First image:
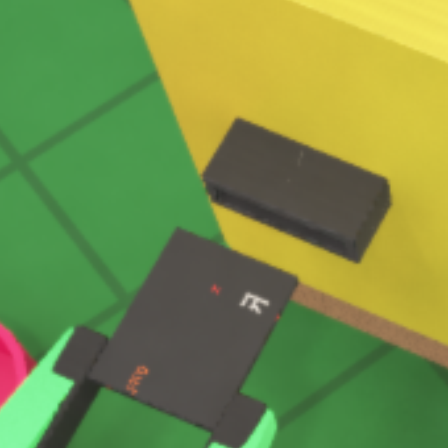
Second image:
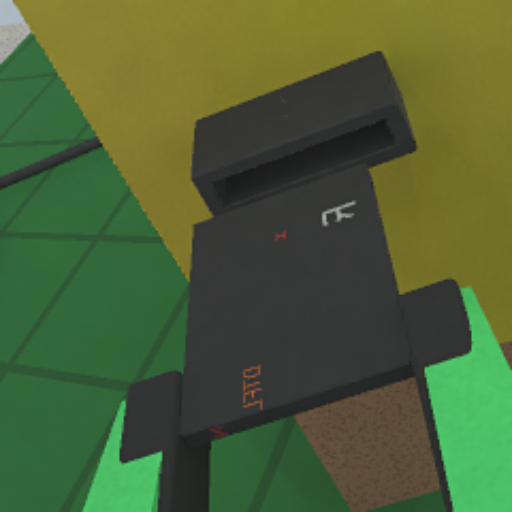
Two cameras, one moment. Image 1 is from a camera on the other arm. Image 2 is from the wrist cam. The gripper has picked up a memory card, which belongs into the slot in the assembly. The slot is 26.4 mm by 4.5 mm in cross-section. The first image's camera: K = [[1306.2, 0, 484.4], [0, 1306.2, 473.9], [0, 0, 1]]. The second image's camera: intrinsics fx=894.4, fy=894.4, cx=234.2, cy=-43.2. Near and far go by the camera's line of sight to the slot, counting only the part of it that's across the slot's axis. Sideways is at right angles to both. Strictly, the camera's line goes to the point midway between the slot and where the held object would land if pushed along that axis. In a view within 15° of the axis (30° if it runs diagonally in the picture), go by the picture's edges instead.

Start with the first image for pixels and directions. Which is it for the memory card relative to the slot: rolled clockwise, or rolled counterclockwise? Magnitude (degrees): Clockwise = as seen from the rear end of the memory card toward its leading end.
clockwise, 1.1°
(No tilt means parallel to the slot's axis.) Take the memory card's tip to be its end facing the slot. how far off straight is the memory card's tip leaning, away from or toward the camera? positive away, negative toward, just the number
+2.2°
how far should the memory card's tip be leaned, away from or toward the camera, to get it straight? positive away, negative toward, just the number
-2.2°
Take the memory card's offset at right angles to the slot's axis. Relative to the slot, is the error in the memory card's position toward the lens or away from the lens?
Toward the lens
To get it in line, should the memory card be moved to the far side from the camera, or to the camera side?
To the far side from the camera, 2.6 mm.
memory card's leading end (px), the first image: (238, 253)
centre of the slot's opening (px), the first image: (279, 221)
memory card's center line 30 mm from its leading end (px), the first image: (157, 396)
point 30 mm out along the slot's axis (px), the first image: (200, 359)
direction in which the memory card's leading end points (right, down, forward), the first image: [0.40, -0.86, 0.31]
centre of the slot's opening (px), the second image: (303, 164)
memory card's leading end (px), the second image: (281, 199)
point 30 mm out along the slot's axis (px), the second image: (320, 333)
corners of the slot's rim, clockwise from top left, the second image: (211, 184), (385, 120), (396, 144), (225, 207)
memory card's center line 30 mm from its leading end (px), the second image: (295, 390)
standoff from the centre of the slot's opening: 1.04 cm
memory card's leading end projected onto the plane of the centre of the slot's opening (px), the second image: (278, 150)
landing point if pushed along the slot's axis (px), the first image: (265, 206)
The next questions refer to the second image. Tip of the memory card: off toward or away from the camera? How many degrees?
Away, 2.1°
